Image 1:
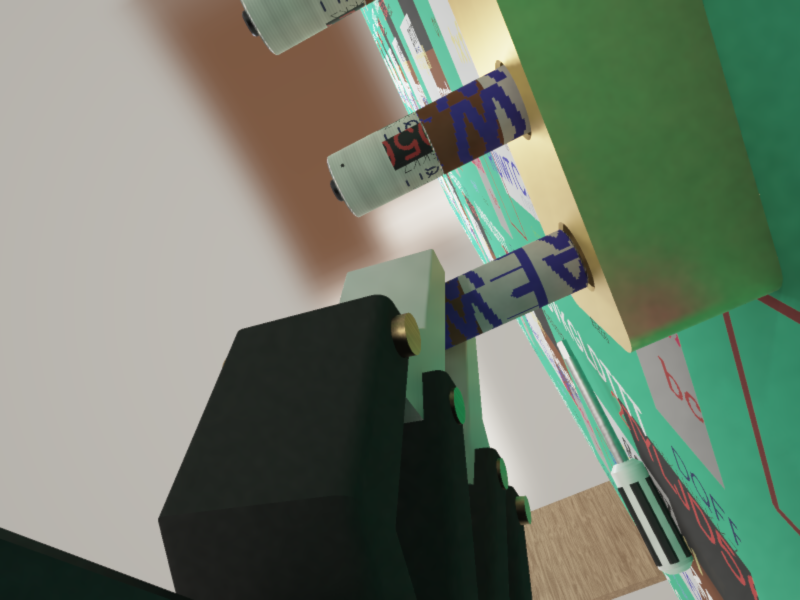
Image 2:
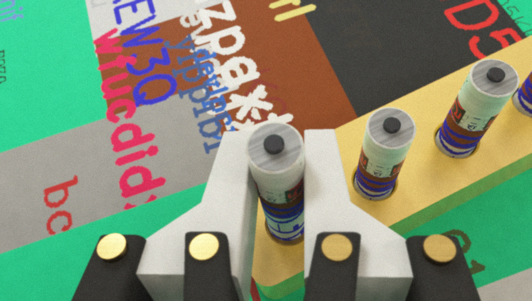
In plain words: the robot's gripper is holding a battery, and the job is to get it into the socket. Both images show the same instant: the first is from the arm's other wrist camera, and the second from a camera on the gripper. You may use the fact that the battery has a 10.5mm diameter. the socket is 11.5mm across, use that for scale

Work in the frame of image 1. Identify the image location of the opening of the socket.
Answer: [575, 256]
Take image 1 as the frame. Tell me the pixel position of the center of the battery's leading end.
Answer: [574, 257]
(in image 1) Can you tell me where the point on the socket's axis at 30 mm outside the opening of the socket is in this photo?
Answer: [410, 332]
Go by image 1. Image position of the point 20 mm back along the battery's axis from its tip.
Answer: [463, 308]
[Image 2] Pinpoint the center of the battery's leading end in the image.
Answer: [287, 221]
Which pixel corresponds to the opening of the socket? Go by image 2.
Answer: [288, 222]
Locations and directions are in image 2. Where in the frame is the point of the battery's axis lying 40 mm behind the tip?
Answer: [275, 156]
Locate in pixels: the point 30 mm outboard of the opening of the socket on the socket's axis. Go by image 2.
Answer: [280, 178]
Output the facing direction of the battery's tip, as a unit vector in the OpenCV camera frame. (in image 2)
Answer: [0.09, 0.45, 0.89]
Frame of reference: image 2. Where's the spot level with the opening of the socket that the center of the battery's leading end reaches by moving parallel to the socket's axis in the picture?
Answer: [287, 222]
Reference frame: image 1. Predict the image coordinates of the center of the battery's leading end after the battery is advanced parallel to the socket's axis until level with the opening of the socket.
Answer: [575, 257]
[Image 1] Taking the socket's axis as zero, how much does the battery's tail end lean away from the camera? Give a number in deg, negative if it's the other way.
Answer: -0.1
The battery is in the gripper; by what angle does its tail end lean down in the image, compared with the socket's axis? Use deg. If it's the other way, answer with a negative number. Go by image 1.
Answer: -0.2
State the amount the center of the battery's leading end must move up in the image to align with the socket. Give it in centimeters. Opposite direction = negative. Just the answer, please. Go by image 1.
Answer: 0.00
